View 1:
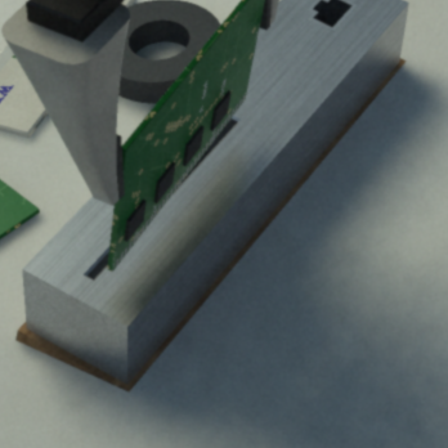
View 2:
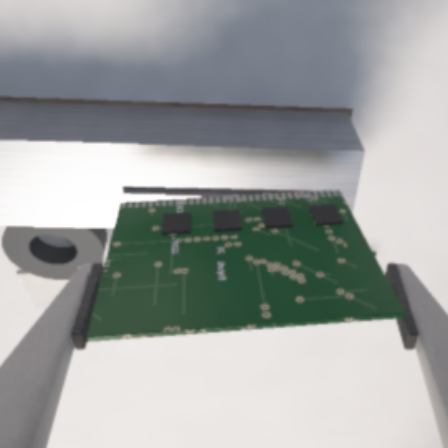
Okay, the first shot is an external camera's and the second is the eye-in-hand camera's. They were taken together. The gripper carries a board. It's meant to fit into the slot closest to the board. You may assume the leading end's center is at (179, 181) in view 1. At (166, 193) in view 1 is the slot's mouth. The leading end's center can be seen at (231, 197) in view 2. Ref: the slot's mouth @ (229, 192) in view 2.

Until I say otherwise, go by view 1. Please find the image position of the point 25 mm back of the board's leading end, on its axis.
(187, 127)

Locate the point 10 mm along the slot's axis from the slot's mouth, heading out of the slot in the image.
(166, 169)

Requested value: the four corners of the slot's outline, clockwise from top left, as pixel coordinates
(230, 118), (236, 121), (95, 276), (88, 272)

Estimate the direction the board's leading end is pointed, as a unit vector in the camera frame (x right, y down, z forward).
[-0.24, 0.60, 0.77]

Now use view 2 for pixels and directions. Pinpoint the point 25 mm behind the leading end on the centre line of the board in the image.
(238, 245)

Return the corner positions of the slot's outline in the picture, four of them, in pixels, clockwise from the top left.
(126, 187), (331, 192), (330, 197), (126, 192)

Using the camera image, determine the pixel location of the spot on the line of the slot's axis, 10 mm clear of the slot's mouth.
(230, 211)

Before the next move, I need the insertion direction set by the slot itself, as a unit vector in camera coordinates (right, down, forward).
[-0.04, -0.49, 0.87]

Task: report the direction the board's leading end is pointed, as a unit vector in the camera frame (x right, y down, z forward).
[-0.09, -0.39, 0.91]

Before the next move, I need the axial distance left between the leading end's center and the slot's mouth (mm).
8.5

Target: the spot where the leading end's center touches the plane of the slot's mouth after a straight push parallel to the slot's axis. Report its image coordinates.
(231, 181)

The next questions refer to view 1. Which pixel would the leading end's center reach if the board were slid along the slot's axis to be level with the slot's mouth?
(178, 201)

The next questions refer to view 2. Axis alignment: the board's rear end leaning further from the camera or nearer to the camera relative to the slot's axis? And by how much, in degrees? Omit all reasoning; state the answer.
6.3 deg nearer

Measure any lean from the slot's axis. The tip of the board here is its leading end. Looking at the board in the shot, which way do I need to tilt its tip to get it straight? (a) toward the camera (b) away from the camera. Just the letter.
a

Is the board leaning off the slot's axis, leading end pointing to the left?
yes

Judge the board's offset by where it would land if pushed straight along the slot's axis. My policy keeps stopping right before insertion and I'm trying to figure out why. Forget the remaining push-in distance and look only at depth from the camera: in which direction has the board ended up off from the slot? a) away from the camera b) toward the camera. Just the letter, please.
b

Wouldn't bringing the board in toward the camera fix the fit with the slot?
No

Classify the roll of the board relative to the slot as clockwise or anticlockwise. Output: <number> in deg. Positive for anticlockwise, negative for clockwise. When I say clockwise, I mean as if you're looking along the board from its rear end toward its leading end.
3.3

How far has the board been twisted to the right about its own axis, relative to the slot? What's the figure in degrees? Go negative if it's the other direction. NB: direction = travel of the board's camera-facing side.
-3.3

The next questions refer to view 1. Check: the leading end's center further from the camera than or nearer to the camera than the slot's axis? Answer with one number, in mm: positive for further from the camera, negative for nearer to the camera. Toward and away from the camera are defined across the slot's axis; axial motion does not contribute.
-2.6

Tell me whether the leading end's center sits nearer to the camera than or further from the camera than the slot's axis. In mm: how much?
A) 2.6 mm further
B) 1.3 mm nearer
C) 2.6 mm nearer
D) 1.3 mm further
C
